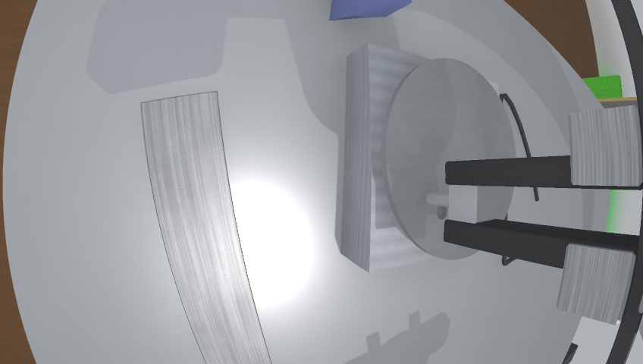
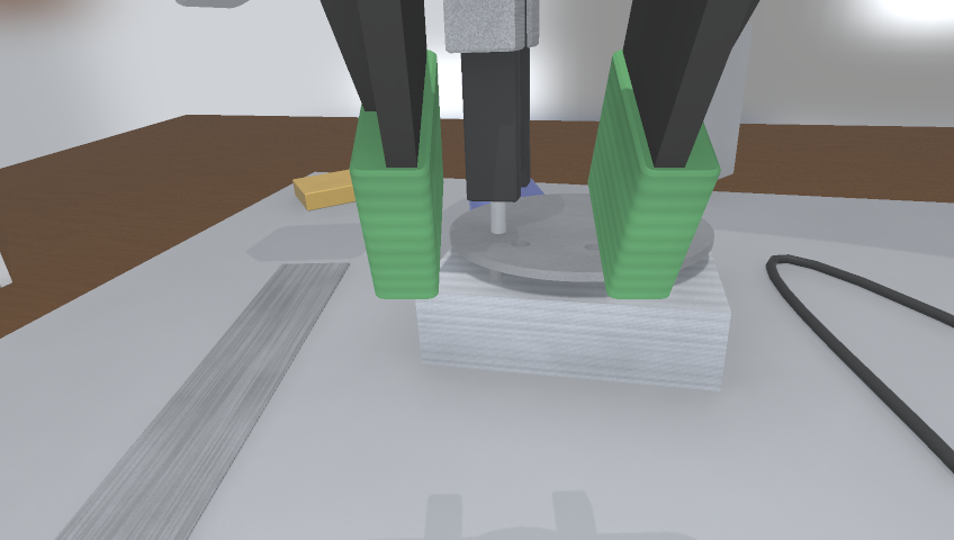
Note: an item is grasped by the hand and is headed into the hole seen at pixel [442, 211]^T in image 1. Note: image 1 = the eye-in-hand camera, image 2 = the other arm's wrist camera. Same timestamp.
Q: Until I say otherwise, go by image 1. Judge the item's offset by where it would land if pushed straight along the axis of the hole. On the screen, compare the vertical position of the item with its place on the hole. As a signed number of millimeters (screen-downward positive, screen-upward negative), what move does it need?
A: +5.6 mm
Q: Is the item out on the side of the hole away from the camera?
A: No
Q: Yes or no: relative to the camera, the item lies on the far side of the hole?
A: No
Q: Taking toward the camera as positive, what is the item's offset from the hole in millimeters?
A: 10.8 mm
